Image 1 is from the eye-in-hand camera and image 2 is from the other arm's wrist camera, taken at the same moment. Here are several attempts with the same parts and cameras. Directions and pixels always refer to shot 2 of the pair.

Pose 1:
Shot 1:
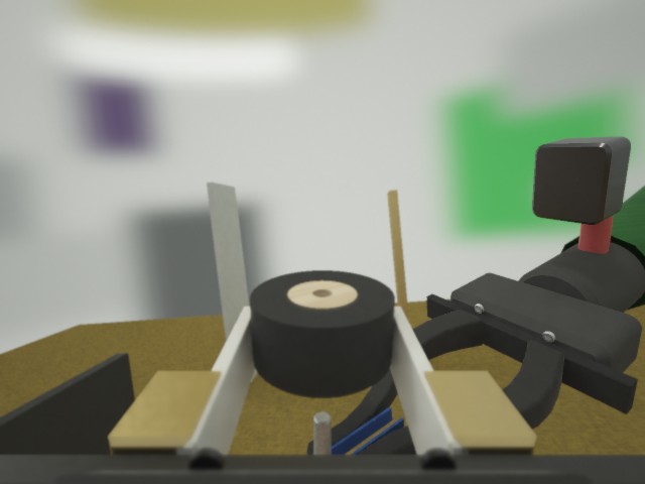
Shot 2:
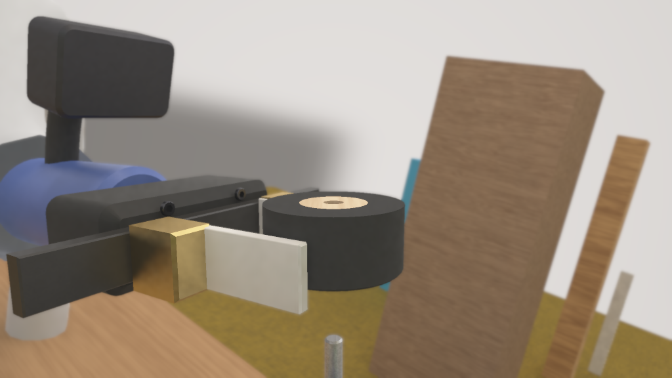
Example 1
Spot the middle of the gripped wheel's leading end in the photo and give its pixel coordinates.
[333, 267]

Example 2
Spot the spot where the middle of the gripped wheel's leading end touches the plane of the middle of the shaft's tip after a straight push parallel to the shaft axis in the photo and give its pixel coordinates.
[333, 338]

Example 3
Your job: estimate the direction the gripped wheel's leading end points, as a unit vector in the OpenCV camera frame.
[0.00, 0.99, 0.16]

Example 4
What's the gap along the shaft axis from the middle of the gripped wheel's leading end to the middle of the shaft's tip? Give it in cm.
2.29 cm

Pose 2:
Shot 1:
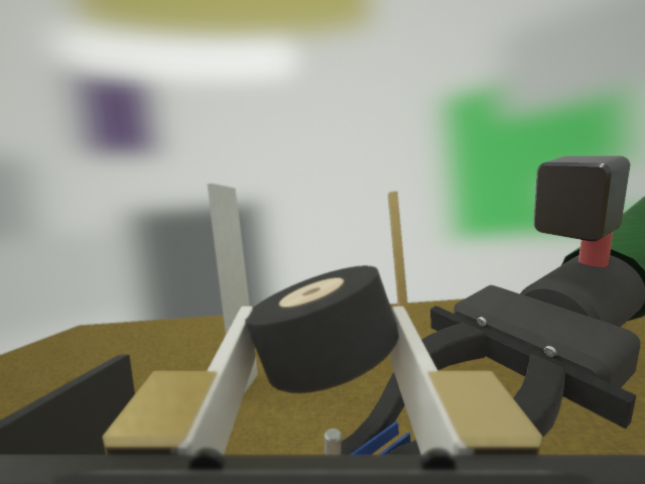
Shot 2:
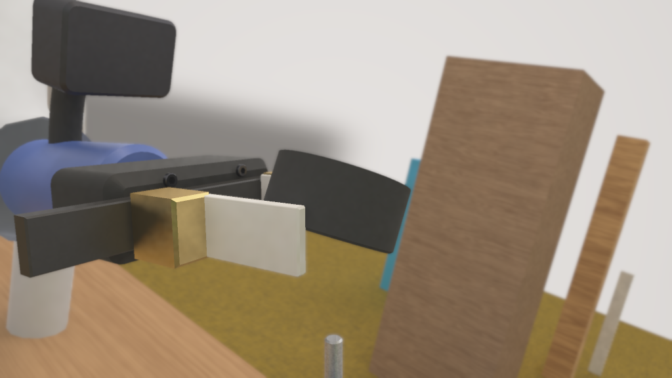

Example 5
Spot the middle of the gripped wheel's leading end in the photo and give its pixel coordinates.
[325, 234]

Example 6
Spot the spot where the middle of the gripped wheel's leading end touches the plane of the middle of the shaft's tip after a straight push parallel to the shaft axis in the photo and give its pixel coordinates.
[326, 335]

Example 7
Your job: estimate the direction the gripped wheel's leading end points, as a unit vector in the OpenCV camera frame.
[-0.29, 0.96, -0.07]

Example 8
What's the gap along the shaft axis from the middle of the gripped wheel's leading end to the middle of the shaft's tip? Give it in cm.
3.27 cm

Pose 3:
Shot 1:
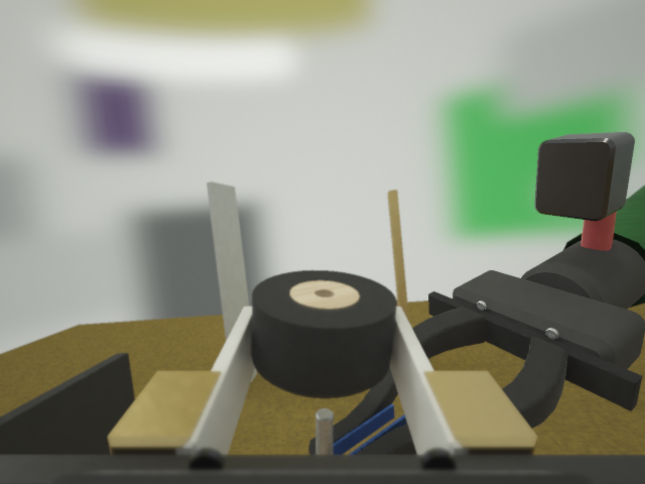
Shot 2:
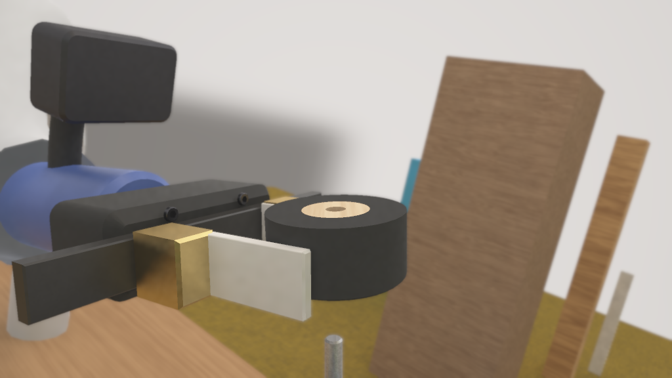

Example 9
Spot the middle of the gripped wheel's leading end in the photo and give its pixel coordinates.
[337, 272]

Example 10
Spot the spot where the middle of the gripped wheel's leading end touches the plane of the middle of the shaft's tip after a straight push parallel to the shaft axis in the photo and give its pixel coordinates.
[337, 337]

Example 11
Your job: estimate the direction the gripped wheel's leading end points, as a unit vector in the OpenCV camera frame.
[0.03, 0.98, 0.20]

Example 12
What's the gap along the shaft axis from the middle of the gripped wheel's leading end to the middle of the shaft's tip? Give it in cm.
2.10 cm

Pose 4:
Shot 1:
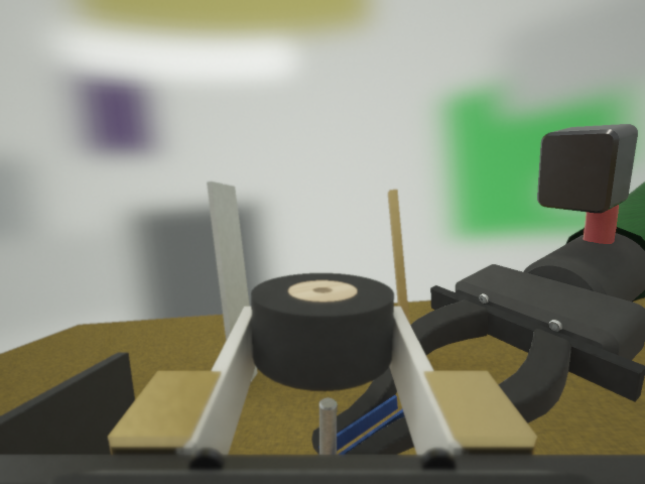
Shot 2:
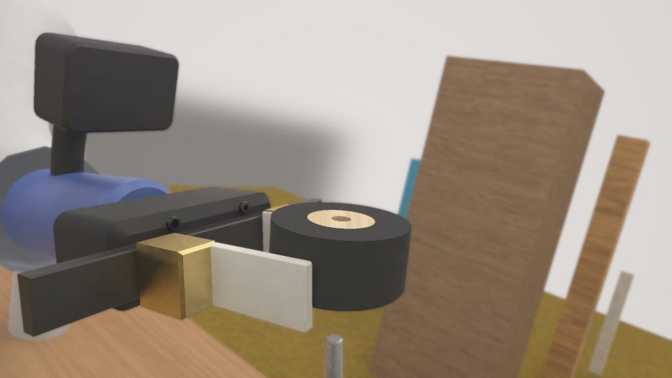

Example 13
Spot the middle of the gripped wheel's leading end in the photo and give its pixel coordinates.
[336, 281]

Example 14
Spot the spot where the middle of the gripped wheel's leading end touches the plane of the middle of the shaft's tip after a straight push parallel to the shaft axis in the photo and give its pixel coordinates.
[336, 335]

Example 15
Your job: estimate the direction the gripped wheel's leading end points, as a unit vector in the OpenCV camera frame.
[-0.07, 0.98, 0.21]

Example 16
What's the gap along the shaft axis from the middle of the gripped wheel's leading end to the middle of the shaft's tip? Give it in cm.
1.79 cm
